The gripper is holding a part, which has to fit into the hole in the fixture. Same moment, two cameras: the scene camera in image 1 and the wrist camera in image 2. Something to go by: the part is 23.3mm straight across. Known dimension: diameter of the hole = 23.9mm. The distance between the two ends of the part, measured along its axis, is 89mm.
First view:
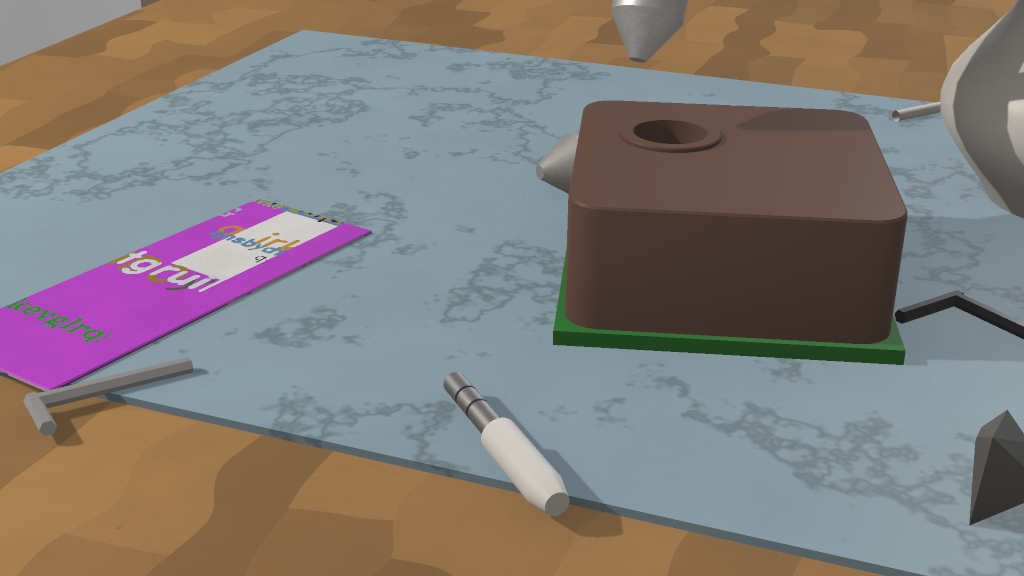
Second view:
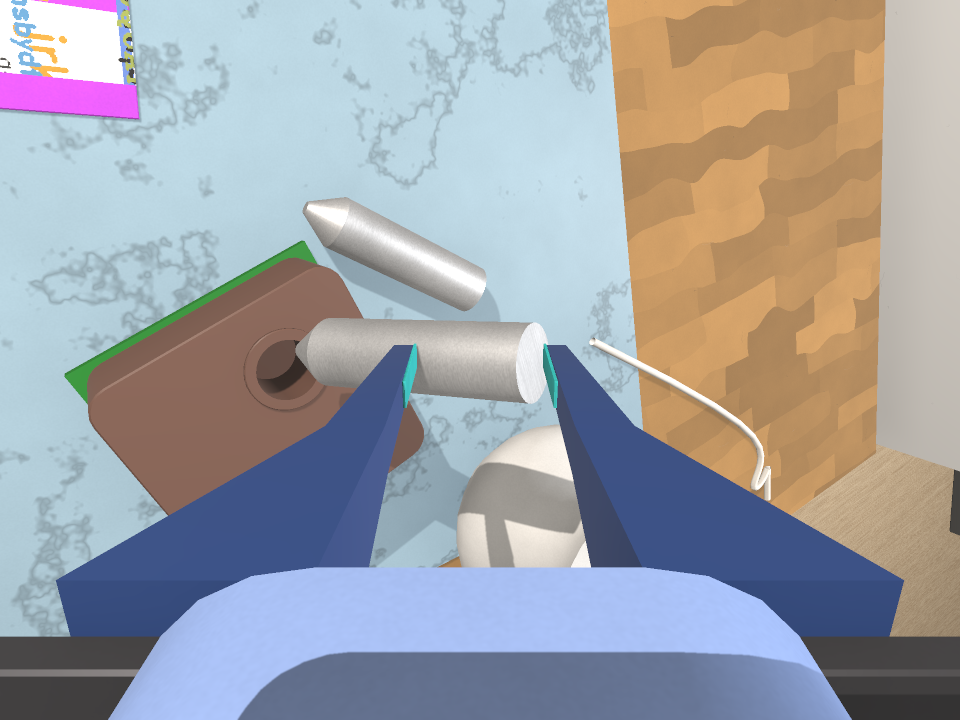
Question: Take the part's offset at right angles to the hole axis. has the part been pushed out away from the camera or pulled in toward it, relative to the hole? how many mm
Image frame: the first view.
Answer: pushed out away from the camera, 5 mm
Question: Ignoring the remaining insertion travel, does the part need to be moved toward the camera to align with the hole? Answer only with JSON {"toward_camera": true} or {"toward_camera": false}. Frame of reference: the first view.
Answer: {"toward_camera": true}
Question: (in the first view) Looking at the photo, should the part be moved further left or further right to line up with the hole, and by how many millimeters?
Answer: Further right, 12 mm
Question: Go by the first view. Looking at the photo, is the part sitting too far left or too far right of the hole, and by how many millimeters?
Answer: Too far left, 12 mm
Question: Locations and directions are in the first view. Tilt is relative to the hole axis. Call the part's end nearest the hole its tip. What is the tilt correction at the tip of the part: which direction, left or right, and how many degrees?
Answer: Right, 9°
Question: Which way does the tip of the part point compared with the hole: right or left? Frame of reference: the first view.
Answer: Left
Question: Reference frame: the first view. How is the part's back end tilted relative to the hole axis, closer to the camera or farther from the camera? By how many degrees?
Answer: 30 degrees farther
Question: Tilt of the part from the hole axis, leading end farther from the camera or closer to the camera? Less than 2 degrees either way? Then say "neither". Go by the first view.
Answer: Closer
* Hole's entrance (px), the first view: [670, 131]
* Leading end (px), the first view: [637, 60]
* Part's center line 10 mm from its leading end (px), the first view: [644, 29]
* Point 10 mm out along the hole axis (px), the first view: [672, 101]
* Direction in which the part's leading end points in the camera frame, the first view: [-0.21, 0.97, -0.07]
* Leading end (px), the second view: [300, 350]
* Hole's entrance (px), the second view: [288, 370]
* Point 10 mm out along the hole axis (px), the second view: [295, 376]
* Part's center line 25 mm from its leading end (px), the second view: [356, 353]
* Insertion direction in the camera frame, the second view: [-0.51, -0.22, 0.83]
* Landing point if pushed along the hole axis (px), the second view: [284, 338]
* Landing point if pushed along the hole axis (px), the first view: [634, 124]
